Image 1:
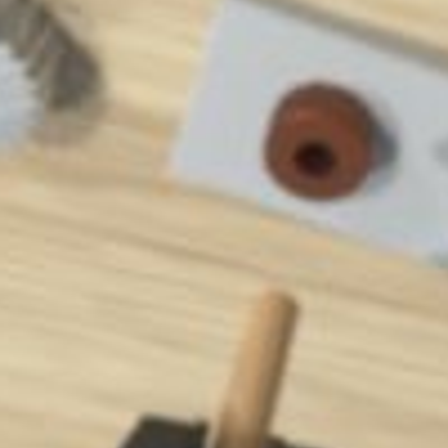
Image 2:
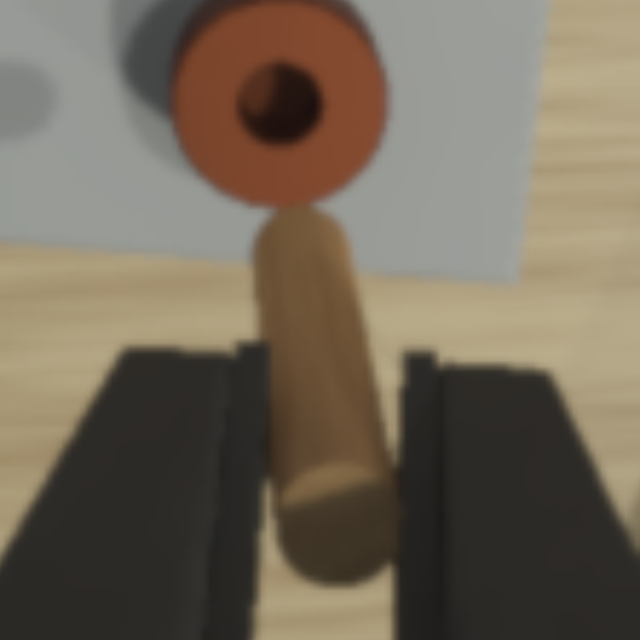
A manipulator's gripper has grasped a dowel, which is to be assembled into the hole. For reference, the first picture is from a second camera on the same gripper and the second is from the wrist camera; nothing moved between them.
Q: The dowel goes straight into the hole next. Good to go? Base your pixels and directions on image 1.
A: Yes. It's lined up and straight, so push it straight in.
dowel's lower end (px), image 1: [276, 307]
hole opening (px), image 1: [315, 159]
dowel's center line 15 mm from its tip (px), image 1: [255, 387]
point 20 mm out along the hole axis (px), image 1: [293, 240]
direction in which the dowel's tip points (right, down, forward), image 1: [0.10, -0.62, 0.78]
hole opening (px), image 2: [280, 104]
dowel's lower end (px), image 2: [301, 253]
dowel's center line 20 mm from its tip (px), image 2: [317, 374]
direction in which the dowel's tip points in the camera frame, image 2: [-0.03, -0.13, 0.99]
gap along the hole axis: 0.034 m
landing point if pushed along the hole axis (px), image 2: [279, 106]
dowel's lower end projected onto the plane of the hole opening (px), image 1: [315, 159]
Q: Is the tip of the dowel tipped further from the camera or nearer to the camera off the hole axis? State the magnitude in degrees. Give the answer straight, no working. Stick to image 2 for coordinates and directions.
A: 0°
